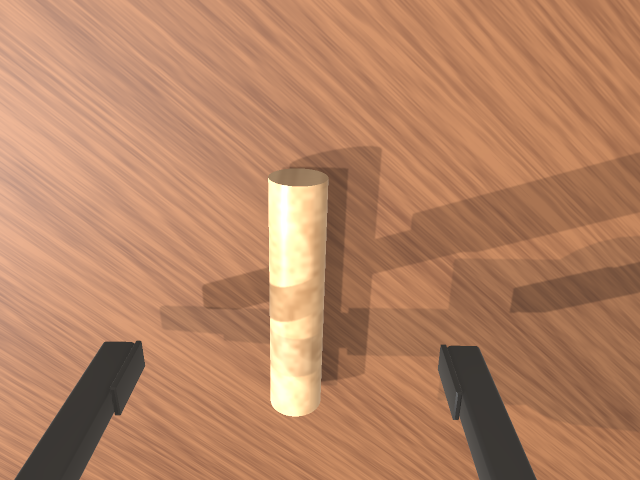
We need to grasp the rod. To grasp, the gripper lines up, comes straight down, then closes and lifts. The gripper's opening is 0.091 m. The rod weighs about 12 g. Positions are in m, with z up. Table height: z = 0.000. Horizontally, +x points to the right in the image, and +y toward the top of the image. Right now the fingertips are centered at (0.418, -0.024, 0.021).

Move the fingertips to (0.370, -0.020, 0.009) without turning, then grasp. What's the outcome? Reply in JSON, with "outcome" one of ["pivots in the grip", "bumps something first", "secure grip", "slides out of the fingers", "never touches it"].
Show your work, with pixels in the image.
Open fingertips: (8, 319) and (285, 322)
Their height above the table: 0.009 m
Way in: a finger hits the rod at (295, 347).
Answer: {"outcome": "bumps something first"}

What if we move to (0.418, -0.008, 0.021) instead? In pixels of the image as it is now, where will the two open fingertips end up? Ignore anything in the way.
(136, 308) and (443, 311)

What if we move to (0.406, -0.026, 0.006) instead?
(124, 330) and (394, 333)
